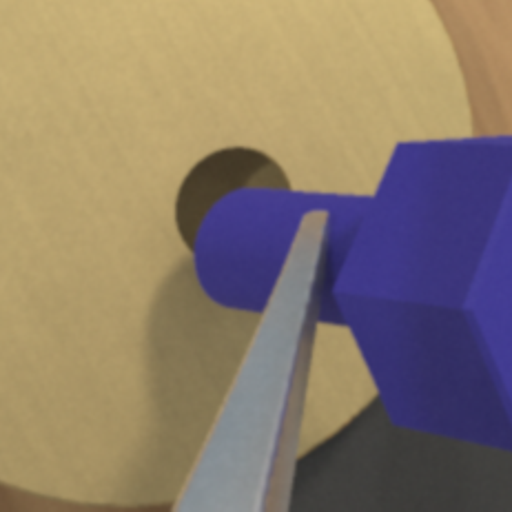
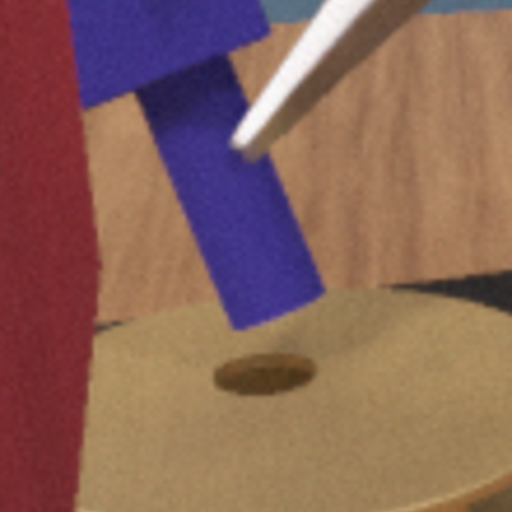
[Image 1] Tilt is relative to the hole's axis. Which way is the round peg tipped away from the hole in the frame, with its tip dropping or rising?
rising
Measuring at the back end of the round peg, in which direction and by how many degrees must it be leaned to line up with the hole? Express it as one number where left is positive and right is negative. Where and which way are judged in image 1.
+23°
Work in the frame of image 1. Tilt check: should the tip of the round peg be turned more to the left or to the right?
right
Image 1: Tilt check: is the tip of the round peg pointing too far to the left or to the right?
left
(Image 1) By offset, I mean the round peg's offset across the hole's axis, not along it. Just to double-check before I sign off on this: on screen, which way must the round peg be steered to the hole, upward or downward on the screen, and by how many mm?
Upward, 4.3 mm
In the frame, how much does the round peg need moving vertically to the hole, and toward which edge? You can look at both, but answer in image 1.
4.3 mm, toward the top edge
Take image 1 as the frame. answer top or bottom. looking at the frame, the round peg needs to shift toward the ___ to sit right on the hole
top
